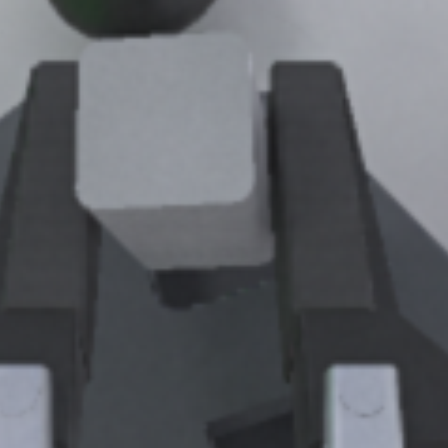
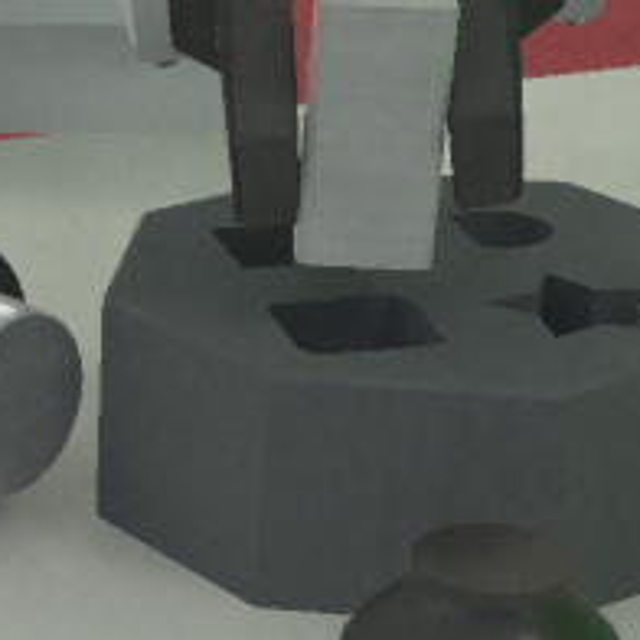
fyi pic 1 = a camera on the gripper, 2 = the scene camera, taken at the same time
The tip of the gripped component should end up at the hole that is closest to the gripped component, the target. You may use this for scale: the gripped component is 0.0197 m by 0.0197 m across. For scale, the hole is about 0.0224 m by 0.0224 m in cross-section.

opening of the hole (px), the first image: (211, 221)
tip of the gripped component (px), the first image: (204, 197)
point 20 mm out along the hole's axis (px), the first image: (197, 175)
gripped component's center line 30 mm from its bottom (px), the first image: (173, 136)
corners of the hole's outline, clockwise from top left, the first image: (122, 177), (257, 133), (306, 267), (162, 316)
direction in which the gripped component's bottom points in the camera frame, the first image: [0.14, 0.40, 0.90]
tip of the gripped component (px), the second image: (361, 251)
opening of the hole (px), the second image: (356, 323)
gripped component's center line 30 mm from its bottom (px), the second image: (381, 46)
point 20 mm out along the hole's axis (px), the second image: (366, 194)
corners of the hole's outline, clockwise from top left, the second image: (262, 303), (403, 292), (453, 343), (306, 355)
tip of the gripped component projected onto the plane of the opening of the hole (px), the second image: (355, 322)
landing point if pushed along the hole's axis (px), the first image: (212, 221)
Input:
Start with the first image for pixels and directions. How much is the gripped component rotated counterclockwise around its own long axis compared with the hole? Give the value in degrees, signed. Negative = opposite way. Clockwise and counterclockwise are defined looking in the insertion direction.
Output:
-17
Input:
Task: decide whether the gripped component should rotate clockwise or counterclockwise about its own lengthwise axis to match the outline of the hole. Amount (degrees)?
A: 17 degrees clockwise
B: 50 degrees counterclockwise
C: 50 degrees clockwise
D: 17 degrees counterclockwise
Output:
D
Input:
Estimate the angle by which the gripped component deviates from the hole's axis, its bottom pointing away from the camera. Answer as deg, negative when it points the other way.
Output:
5
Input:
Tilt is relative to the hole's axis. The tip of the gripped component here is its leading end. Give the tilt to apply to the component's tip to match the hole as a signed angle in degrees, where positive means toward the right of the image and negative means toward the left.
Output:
-3°
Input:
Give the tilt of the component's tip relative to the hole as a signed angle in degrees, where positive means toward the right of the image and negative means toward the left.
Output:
+3°
